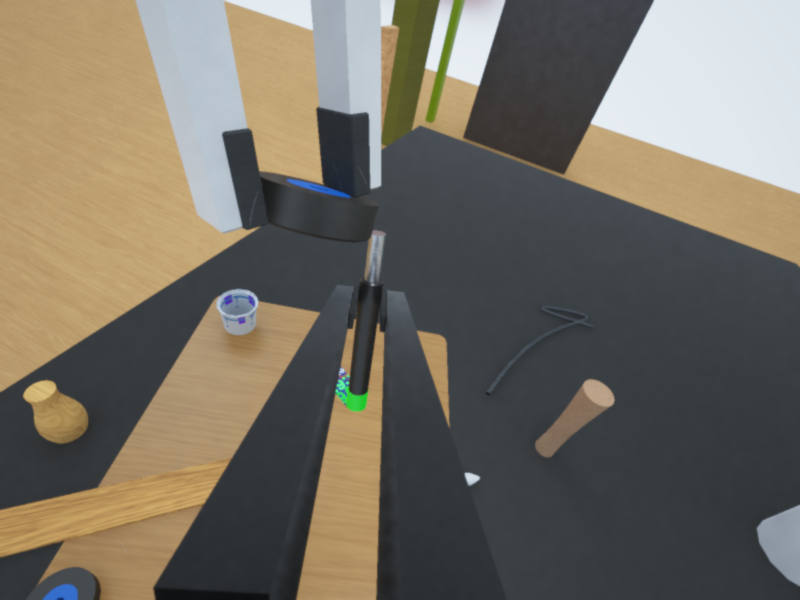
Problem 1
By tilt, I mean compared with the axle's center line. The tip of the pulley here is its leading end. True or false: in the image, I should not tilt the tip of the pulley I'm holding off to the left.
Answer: True
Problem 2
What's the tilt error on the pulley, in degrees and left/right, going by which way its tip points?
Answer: 8° left
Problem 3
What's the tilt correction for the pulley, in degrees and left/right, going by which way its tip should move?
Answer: 8° right
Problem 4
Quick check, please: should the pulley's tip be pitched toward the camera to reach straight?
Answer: No
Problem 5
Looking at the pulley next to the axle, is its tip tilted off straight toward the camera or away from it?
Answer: Its tip is tilted off toward the camera.
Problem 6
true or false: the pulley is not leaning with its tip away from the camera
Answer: true
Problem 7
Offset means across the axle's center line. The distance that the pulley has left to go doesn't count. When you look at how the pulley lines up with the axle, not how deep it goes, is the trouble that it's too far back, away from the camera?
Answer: No
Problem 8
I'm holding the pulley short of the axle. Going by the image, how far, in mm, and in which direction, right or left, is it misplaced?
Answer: 21.3 mm, left
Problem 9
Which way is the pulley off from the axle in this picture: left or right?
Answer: left
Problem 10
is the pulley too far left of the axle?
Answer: yes
